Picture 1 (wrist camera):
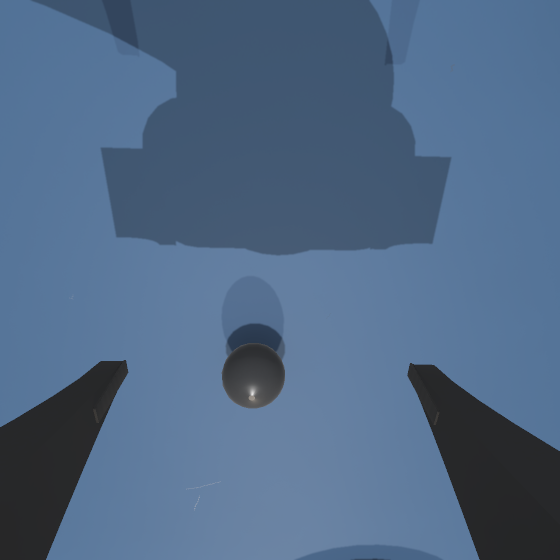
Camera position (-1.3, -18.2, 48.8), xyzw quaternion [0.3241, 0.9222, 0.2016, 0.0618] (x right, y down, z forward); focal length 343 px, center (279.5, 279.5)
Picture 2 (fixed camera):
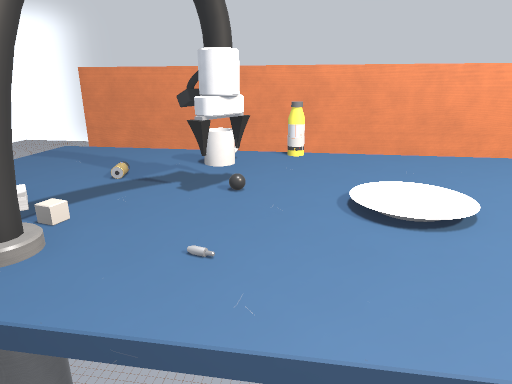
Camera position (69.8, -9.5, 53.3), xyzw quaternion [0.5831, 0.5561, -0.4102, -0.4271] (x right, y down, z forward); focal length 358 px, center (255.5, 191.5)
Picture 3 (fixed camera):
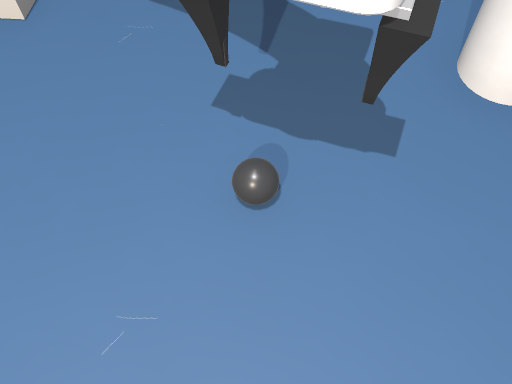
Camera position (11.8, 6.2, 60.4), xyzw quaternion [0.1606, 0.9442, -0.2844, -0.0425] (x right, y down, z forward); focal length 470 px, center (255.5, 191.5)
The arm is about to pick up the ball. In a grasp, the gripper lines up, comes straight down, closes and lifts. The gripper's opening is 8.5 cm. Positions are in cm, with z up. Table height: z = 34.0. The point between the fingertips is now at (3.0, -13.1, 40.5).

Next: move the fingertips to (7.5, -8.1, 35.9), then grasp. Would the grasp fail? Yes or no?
Yes
